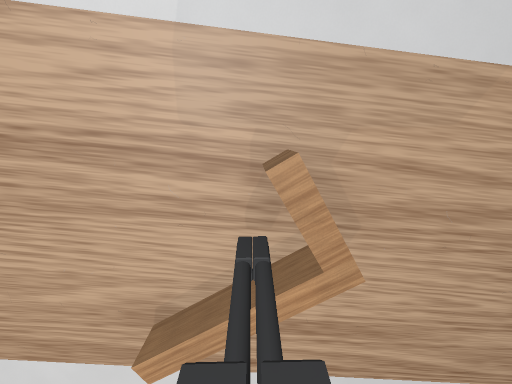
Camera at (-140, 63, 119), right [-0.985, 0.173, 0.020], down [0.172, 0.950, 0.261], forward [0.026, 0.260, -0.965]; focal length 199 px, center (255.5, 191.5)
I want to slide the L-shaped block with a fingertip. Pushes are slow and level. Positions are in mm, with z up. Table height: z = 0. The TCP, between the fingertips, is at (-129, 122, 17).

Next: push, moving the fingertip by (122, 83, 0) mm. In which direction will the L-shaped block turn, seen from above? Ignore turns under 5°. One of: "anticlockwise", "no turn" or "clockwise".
no turn

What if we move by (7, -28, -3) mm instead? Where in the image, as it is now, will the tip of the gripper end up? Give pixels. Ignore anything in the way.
(231, 201)
